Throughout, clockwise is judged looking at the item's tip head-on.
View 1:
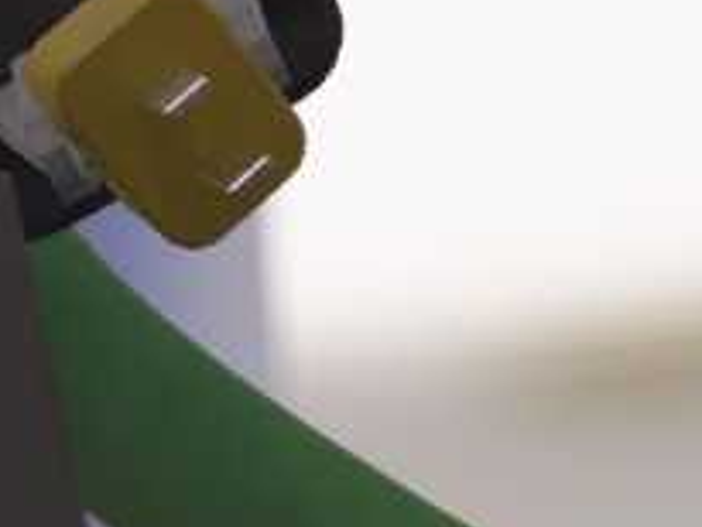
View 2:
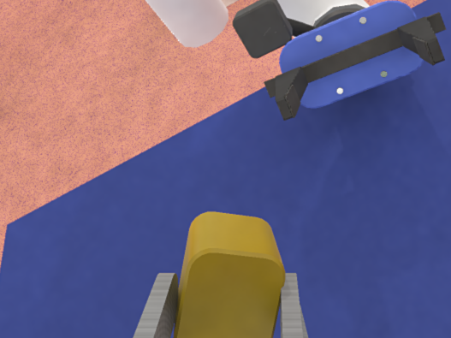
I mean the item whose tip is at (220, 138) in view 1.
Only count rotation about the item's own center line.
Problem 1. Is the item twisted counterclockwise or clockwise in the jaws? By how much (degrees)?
11 degrees counterclockwise
